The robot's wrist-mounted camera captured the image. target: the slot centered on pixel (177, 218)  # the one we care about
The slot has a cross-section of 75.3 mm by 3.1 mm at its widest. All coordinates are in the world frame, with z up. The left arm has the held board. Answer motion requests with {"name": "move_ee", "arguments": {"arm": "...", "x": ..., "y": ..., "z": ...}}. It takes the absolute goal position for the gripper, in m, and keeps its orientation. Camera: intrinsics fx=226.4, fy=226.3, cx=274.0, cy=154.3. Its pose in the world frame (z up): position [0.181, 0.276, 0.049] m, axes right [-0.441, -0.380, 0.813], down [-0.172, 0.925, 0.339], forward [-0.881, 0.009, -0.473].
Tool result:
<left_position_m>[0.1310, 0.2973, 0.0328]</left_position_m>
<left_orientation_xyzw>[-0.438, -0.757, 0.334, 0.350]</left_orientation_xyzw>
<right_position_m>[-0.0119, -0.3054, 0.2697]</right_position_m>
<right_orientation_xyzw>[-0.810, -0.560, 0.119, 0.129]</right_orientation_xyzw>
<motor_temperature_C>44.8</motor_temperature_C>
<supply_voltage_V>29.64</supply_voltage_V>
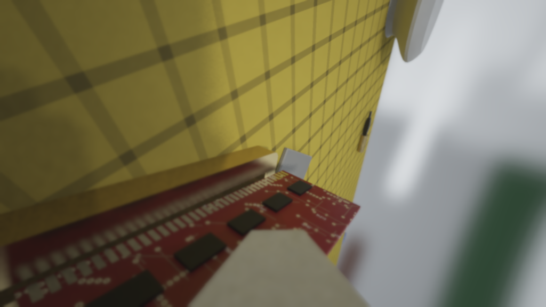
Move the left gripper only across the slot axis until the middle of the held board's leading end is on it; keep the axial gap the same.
{"name": "move_ee", "arguments": {"arm": "left", "x": 0.1397, "y": 0.3014, "z": 0.0328}}
